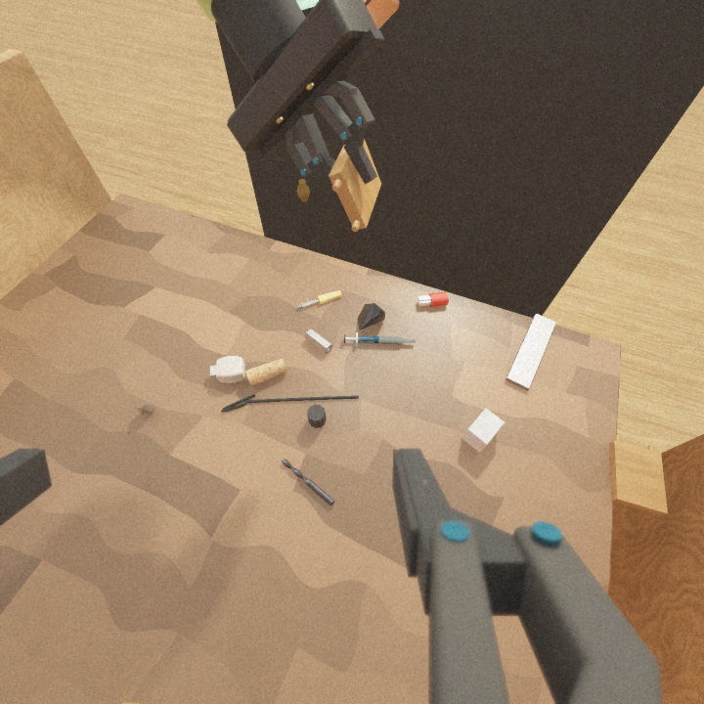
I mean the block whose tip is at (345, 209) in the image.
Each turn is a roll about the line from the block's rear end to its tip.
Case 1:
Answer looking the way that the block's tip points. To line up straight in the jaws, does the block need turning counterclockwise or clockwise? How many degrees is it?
clockwise, 19°
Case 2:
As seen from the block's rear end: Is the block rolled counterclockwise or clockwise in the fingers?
counterclockwise
